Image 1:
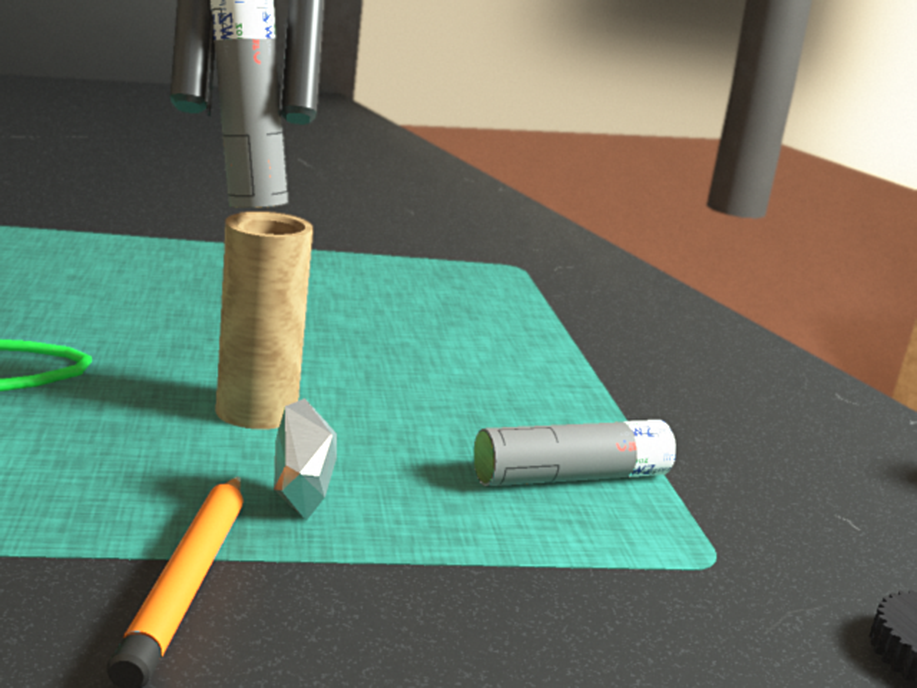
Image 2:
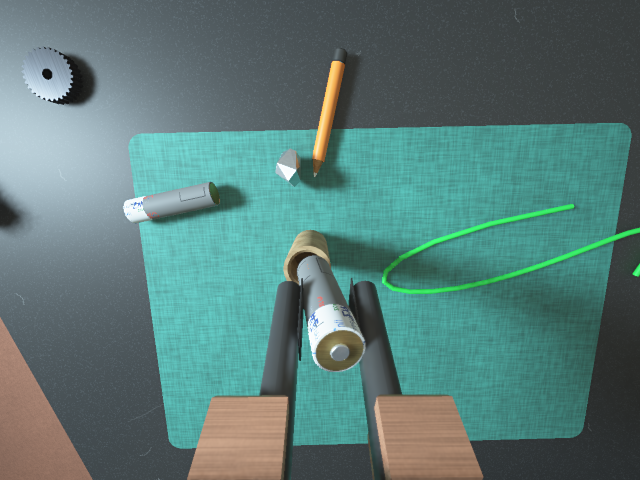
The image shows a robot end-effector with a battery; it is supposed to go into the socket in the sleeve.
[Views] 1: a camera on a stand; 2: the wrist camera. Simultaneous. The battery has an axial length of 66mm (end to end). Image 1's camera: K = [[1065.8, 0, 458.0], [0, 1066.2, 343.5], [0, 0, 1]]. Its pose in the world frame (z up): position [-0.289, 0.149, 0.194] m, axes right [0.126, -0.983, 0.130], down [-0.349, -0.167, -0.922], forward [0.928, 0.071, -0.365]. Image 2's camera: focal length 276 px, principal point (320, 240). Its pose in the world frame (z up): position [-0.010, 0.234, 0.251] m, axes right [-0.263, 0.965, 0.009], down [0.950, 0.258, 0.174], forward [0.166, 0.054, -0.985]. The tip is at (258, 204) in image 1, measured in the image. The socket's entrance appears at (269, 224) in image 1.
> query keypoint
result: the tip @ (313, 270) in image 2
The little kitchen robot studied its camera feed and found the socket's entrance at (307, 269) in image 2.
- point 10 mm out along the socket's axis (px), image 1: (271, 193)
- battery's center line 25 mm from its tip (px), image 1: (251, 124)
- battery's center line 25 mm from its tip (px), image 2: (320, 292)
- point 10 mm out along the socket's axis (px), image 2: (306, 274)
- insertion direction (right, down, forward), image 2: [-0.01, -0.17, 0.98]
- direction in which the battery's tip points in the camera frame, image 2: [-0.16, -0.31, 0.94]
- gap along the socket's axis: 6.4 mm
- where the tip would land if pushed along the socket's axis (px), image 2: (313, 267)
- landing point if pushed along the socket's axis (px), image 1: (257, 223)
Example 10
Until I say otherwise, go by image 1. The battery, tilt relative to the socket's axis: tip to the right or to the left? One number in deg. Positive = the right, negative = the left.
8
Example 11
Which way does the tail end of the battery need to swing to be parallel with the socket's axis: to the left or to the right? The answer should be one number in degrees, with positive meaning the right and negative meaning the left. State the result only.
8
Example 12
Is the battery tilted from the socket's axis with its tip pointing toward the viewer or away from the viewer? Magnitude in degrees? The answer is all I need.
toward, 8°
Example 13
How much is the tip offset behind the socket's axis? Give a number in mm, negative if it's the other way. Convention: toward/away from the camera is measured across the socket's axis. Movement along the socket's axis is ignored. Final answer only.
-0.9
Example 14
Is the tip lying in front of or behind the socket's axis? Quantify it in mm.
in front, 0.9 mm
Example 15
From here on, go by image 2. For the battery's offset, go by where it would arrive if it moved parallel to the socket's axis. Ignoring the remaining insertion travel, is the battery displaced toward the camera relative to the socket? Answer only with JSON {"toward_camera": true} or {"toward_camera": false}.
{"toward_camera": true}
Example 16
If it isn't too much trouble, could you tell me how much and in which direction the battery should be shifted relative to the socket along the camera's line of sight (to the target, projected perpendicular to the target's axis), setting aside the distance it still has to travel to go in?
1.3 mm away from the camera
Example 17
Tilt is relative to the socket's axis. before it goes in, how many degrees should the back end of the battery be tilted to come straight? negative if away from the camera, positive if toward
+7°
